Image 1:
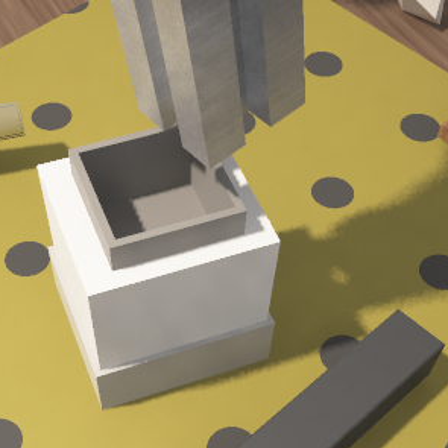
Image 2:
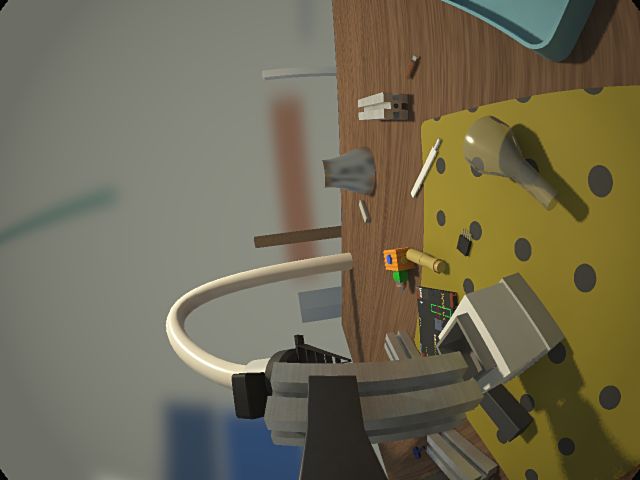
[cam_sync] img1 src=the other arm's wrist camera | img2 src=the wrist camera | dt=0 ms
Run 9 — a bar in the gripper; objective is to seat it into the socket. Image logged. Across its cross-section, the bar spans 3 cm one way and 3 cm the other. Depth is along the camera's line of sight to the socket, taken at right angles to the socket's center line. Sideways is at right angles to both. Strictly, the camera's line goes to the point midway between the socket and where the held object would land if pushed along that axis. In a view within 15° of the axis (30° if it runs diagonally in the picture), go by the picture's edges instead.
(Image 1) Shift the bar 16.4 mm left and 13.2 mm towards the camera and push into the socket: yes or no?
No. Tilt the bar's tail end 10° right, pivoting on its tip. Turn it 17° clockwise, as seen from its tail end. Then make that move, and slide it straight in.
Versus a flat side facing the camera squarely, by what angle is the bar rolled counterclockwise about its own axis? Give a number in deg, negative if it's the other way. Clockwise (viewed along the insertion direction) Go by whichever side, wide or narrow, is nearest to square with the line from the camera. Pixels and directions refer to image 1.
32
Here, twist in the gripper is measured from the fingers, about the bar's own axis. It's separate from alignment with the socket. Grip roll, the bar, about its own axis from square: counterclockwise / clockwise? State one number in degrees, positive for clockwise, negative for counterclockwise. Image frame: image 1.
0
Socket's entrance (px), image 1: (155, 179)
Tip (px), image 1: (220, 106)
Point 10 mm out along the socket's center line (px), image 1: (154, 147)
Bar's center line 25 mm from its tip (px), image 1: (206, 11)
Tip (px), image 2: (460, 390)
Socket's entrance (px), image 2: (457, 357)
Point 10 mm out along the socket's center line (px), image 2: (443, 362)
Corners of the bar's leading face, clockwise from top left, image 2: (459, 351), (484, 396), (458, 427), (441, 385)
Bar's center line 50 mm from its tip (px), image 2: (365, 405)
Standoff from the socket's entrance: 11.5 mm
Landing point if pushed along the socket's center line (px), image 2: (476, 382)
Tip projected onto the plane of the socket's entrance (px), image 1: (218, 144)
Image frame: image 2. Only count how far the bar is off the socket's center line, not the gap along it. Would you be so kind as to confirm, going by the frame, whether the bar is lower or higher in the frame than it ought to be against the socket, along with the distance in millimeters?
Lower, 18.4 mm
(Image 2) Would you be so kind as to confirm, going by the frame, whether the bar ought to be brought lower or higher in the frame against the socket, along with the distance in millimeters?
Higher, 18.4 mm
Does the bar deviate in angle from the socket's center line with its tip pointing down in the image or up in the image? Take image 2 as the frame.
Down
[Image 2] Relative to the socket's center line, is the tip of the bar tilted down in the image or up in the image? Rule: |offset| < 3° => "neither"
Down
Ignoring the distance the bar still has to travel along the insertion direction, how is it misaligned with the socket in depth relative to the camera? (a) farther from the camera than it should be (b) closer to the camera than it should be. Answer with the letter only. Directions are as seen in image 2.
b
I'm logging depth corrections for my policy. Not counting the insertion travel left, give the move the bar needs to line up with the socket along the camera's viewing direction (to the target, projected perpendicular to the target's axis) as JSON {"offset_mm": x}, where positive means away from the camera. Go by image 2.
{"offset_mm": 10.0}
